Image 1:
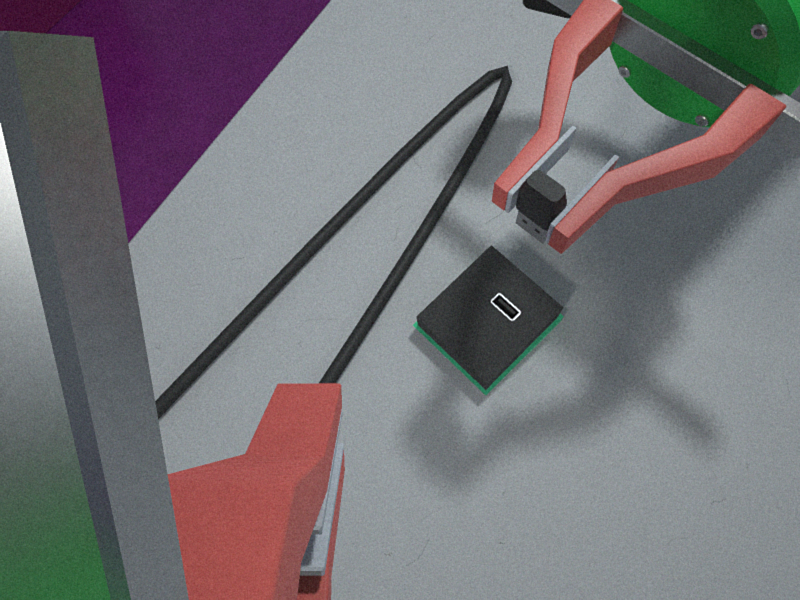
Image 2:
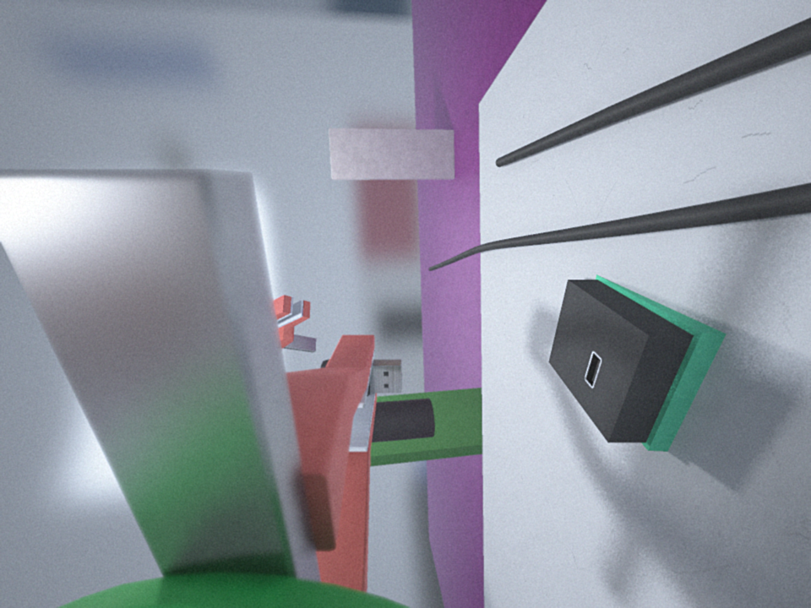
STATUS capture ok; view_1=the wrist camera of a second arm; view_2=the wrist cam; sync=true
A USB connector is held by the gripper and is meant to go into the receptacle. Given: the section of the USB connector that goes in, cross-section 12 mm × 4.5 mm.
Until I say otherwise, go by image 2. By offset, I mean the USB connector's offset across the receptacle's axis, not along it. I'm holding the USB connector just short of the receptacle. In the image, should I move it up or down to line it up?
up

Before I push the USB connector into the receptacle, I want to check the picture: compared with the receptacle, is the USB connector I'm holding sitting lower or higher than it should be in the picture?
lower

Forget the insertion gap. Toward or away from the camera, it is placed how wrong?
Too much toward the camera

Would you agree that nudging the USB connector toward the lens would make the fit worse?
Yes

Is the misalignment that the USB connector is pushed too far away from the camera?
No
